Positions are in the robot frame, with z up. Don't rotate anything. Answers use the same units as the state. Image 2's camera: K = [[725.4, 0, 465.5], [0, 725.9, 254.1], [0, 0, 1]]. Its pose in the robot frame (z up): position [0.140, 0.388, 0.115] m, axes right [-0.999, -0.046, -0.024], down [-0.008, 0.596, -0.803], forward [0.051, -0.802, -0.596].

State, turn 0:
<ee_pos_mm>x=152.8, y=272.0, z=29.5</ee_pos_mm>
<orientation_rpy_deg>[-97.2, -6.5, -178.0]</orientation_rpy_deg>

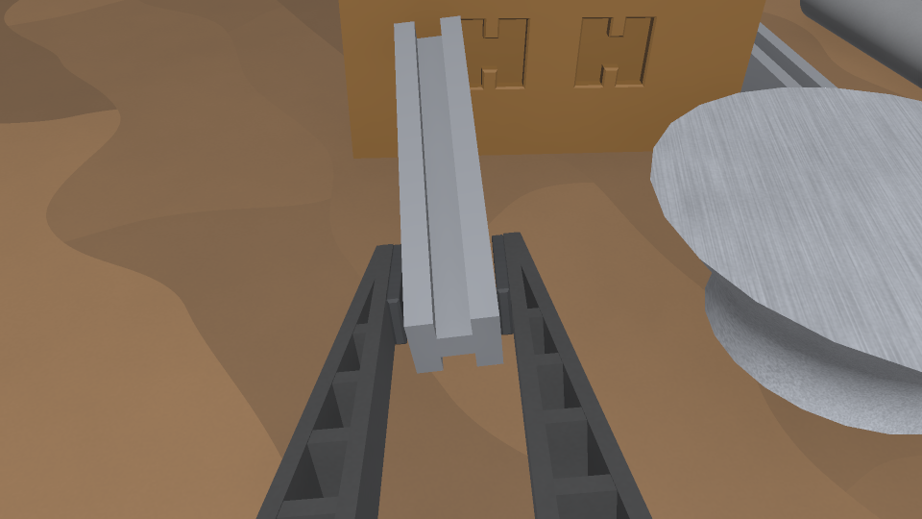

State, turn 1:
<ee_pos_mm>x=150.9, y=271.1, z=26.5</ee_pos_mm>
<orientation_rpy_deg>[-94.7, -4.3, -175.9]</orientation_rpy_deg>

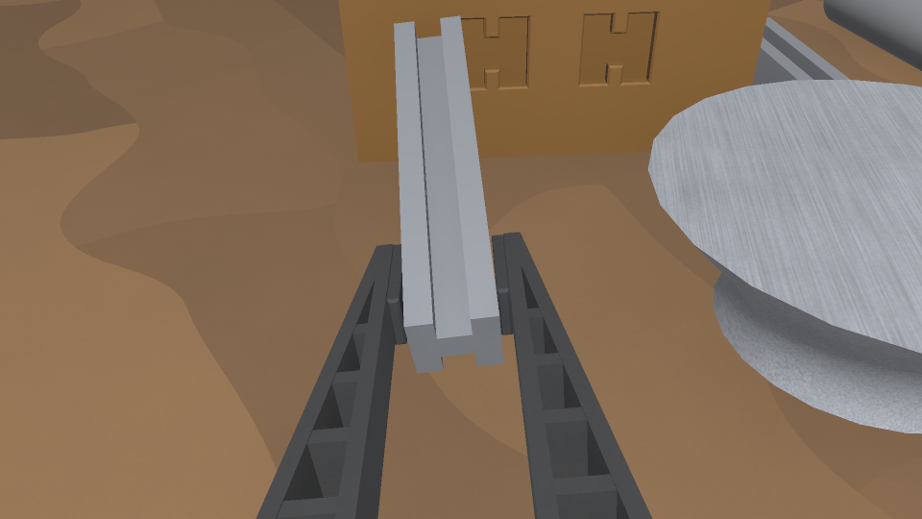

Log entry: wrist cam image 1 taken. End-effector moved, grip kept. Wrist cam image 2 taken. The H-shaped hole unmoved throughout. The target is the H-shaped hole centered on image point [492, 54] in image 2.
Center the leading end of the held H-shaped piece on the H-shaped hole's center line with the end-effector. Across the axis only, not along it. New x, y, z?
x=134.8, y=269.8, z=22.2
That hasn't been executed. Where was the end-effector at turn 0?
x=152.8, y=272.0, z=29.5
